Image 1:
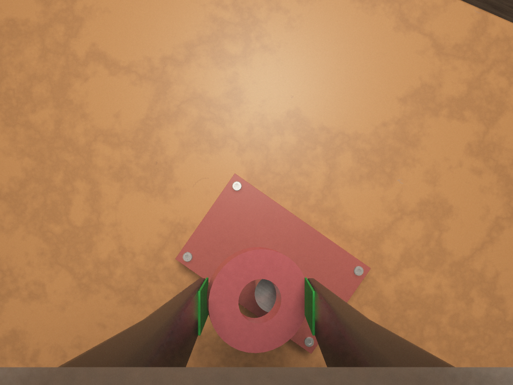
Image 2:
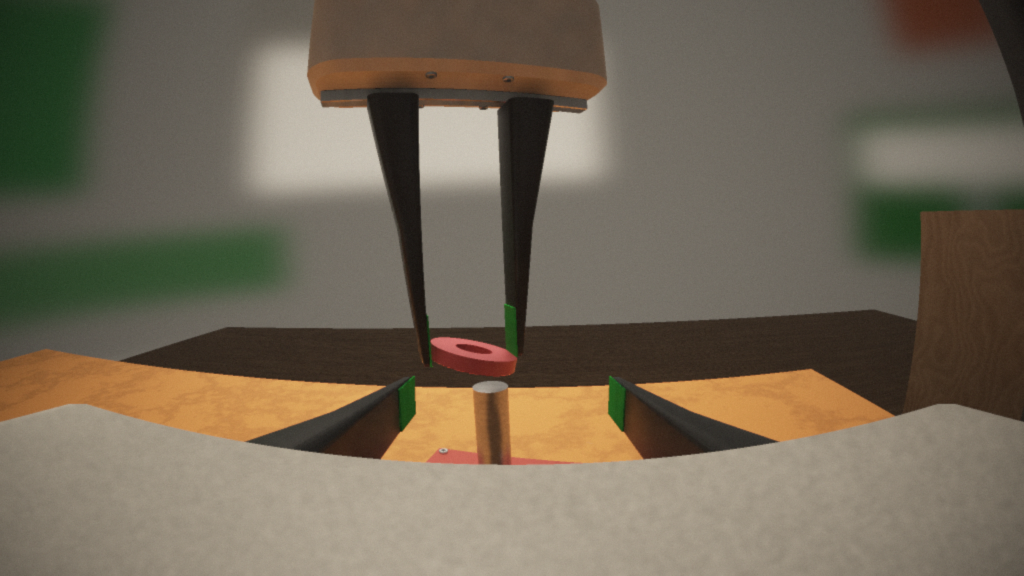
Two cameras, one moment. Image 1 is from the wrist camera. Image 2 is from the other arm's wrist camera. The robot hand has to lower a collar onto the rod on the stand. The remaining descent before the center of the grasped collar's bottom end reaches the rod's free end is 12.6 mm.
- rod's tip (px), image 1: (273, 294)

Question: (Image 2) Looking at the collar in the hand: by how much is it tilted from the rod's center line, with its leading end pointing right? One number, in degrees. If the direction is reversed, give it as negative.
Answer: -14

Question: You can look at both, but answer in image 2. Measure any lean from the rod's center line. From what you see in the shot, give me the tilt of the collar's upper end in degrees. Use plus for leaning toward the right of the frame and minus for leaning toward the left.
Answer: 14°
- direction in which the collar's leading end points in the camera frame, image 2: [-0.20, 0.98, 0.04]
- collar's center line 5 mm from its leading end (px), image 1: (259, 299)
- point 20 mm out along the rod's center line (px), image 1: (276, 306)
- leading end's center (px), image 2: (471, 362)
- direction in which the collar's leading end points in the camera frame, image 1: [-0.25, -0.01, 0.97]
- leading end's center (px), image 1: (255, 296)
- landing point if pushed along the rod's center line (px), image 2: (473, 387)
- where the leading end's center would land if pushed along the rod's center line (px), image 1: (256, 289)
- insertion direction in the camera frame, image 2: [0.04, 0.99, 0.11]
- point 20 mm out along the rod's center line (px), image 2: (488, 346)

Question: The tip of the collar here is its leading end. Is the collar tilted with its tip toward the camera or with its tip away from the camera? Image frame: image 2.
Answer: It's tilted 3° with its tip toward the camera.

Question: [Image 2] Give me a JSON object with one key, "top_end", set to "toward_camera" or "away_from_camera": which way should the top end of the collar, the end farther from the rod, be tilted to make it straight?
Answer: {"top_end": "toward_camera"}
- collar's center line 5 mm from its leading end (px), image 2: (473, 352)
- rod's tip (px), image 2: (490, 386)
